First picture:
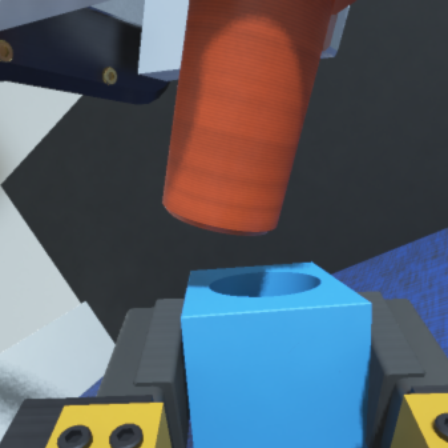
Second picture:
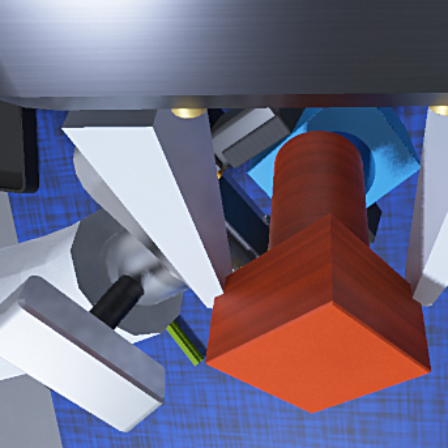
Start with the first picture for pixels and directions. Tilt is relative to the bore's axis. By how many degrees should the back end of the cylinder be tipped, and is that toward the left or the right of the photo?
15°, toward the left.
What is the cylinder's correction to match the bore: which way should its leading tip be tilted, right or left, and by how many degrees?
Right, 15 degrees
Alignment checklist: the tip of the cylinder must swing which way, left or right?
right
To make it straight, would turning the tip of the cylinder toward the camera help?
Yes
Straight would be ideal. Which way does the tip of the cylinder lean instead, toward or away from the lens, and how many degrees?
Away from the lens, 10°
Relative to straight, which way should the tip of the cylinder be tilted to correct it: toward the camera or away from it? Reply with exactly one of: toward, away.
toward
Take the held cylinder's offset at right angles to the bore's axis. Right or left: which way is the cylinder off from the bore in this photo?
It's off to the left.
